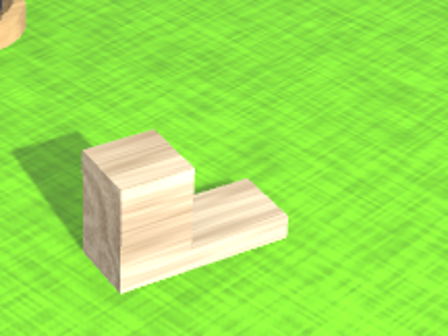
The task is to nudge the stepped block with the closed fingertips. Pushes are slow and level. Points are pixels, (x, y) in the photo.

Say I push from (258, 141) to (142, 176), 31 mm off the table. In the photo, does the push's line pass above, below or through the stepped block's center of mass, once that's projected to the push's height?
Above it

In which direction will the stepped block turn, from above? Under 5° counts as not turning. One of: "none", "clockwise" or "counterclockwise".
counterclockwise
